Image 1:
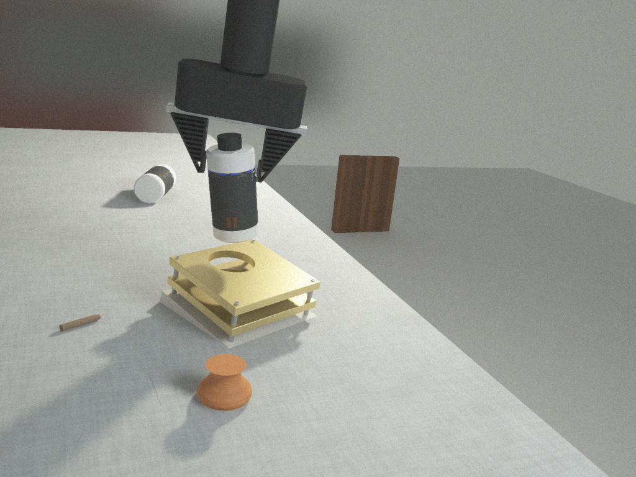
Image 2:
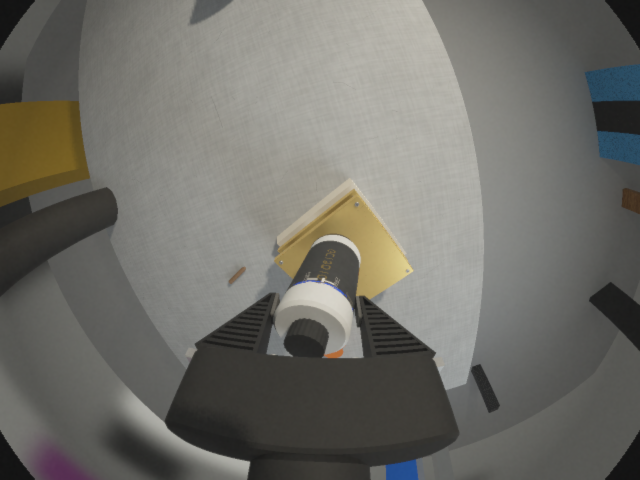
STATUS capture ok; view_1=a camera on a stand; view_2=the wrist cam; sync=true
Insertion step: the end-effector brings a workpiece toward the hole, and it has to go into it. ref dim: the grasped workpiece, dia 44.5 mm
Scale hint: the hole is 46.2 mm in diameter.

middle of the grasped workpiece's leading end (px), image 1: [236, 234]
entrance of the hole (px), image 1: [232, 261]
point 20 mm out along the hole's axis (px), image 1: [234, 242]
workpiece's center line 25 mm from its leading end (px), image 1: [234, 210]
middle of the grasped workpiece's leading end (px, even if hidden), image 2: [334, 257]
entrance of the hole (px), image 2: [333, 255]
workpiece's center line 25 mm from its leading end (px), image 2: [329, 273]
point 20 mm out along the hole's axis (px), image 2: [333, 266]
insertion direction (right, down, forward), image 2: [0.02, -0.44, 0.90]
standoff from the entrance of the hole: 24 mm
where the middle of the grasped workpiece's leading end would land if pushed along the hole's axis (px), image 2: [333, 245]
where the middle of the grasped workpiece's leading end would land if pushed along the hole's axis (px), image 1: [233, 256]
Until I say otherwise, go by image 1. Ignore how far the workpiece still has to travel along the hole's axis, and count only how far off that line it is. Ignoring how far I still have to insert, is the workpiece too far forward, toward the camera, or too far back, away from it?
It's too far back.
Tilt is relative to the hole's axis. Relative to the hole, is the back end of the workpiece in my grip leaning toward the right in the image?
No
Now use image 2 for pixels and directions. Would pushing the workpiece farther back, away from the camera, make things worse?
No
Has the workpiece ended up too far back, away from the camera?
No
